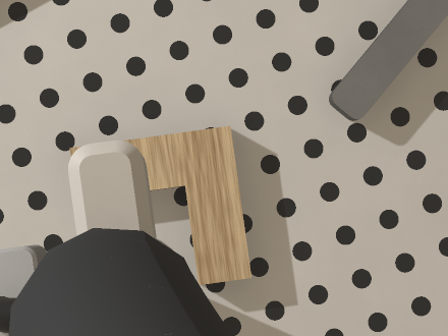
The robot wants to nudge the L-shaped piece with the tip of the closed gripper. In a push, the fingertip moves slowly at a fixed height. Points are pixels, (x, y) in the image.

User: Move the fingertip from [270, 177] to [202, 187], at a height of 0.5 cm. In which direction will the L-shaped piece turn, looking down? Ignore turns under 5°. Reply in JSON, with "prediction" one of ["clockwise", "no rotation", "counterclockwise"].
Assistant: {"prediction": "no rotation"}

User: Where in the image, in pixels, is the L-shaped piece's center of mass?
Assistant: [178, 189]

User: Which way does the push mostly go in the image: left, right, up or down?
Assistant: left
